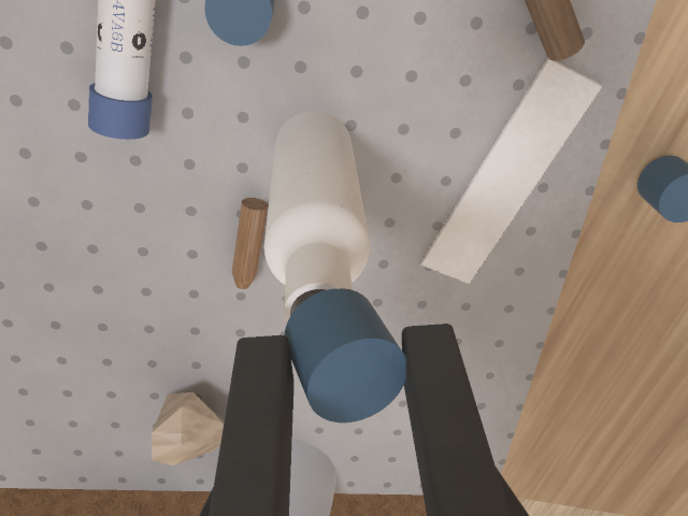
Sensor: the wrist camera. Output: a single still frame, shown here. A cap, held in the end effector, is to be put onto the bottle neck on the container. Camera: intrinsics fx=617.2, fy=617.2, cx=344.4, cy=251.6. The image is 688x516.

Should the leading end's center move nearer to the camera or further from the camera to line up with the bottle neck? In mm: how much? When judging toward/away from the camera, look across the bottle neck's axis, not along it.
further, 3 mm
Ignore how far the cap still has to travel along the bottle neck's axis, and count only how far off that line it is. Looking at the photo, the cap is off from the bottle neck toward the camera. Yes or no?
Yes
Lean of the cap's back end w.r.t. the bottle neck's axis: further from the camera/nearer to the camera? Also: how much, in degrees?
0 degrees
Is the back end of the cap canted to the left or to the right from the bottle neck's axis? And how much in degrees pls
right, 16 degrees
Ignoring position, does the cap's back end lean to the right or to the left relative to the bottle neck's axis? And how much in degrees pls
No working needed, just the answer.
right, 16 degrees
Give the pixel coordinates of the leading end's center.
[330, 328]
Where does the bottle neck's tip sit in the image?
[319, 313]
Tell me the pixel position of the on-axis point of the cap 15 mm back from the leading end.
[356, 377]
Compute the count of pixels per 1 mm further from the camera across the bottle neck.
3.9
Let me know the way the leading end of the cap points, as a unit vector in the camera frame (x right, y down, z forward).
[-0.32, -0.47, 0.82]
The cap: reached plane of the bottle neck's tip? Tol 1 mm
no
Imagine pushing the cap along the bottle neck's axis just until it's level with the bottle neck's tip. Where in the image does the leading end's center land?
[328, 302]
